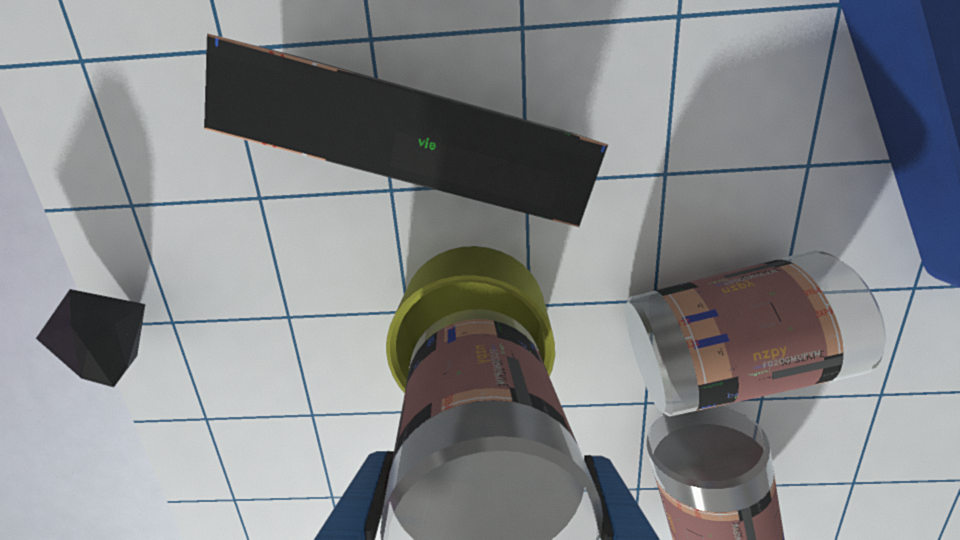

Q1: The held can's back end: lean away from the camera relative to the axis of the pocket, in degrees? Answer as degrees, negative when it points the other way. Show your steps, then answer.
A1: Leading end at (475, 367)
50 mm back along its center line: (484, 454)
If it were straight, that would be at (469, 466)
The difference has a component of 11.4 px towards the camera
At about 2.74 px/mm, that's 11.4 / 2.74 = 4.2 mm
Its back end leans asin(4.2 / 50) = 5° that way, so its leading end points away from the camera
So: -5

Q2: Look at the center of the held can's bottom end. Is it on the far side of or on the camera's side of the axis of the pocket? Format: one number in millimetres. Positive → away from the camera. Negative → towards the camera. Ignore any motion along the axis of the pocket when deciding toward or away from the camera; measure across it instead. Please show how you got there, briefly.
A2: Leading end at (475, 367), pocket at (470, 354)
Gap along the axis ≈ 4.6 mm
Pushed straight in, it lands at (476, 361)
Its miss has a component of 6.6 px away from the camera
Scale that way ≈ 2.15 px/mm
Offset = 6.6 / 2.15 = 3.1 mm
So: 3.1

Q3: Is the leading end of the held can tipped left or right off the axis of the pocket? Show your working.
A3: Leading end at (475, 367)
50 mm back along its center line: (484, 454)
If it were straight, that would be at (469, 466)
The difference has a component of 14.2 px right
At about 3.51 px/mm, that's 14.2 / 3.51 = 4.0 mm
Its back end leans asin(4.0 / 50) = 5° that way, so its leading end points left
So: left

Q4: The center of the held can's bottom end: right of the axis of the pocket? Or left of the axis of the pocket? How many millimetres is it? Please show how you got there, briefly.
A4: Leading end at (475, 367), pocket at (470, 354)
Gap along the axis ≈ 4.6 mm
Pushed straight in, it lands at (476, 361)
Its miss has a component of 6.2 px right
Scale that way ≈ 2.49 px/mm
Offset = 6.2 / 2.49 = 2.5 mm
So: right, 2.5 mm

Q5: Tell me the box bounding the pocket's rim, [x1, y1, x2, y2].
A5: [394, 284, 545, 415]

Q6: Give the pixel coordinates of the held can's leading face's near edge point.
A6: (479, 312)

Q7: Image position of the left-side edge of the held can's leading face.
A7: (415, 365)

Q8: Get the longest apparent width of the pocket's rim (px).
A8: 151 px

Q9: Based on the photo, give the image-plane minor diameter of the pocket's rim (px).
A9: 131 px

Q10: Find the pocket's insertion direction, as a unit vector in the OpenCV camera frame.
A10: [0.02, -0.35, 0.93]

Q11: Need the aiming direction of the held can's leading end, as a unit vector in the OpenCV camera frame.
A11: [-0.06, -0.28, 0.96]
